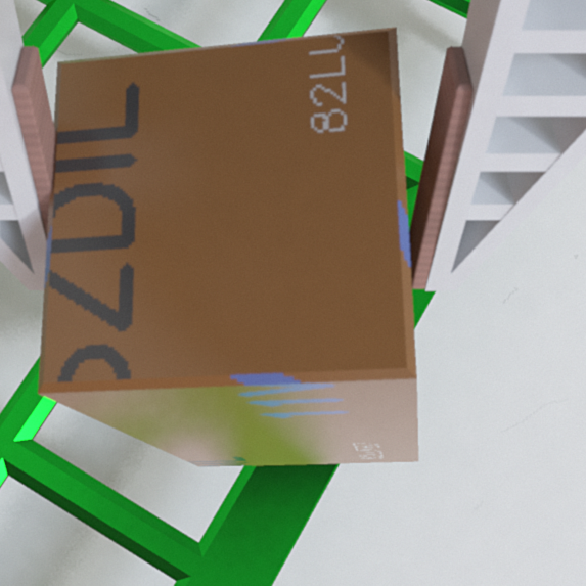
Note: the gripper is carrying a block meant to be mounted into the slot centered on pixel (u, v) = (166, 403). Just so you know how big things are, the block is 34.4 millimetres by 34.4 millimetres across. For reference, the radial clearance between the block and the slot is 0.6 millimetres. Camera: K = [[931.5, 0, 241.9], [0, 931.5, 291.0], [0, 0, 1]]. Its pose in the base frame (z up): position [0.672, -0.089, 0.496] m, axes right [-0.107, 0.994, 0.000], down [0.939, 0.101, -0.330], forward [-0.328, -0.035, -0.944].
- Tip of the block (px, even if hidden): [304, 357]
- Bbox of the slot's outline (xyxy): [29, 276, 299, 541]
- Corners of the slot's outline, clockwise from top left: [137, 276], [299, 369], [198, 541], [29, 437]
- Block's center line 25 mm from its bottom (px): [283, 318]
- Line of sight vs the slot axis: 13°
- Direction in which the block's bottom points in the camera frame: [0.18, 0.28, 0.94]
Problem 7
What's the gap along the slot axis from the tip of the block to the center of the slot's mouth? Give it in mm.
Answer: Unclear from nearly end-on: probably 10 to 28 mm. A look from the side would settle it.
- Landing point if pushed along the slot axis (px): [297, 386]
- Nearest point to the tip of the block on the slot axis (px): [156, 375]
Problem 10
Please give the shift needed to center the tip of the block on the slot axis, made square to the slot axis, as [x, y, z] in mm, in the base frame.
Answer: [5.5, -23.5, 0.0]
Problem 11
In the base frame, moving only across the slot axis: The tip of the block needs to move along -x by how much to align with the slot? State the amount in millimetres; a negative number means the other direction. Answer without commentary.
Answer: -5.5
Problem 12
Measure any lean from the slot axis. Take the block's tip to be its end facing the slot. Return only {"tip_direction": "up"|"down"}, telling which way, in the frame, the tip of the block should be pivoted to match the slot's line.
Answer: {"tip_direction": "down"}
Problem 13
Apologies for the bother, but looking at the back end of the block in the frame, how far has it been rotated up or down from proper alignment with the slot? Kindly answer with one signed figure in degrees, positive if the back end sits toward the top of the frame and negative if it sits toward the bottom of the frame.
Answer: -3°
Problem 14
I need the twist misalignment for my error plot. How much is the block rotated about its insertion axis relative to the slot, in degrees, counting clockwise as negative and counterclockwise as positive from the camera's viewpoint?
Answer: 31°
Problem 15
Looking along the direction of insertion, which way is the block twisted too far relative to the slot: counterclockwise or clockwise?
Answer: counterclockwise
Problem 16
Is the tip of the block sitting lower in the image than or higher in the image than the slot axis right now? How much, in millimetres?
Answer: 3.0 mm higher
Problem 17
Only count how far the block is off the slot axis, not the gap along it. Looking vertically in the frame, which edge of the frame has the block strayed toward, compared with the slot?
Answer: The top edge
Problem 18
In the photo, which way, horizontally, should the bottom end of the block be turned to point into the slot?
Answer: Left
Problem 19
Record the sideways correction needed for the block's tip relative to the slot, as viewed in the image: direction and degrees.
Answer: Left, 10°
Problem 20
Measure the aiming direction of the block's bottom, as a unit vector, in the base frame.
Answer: [-0.07, 0.17, -0.98]
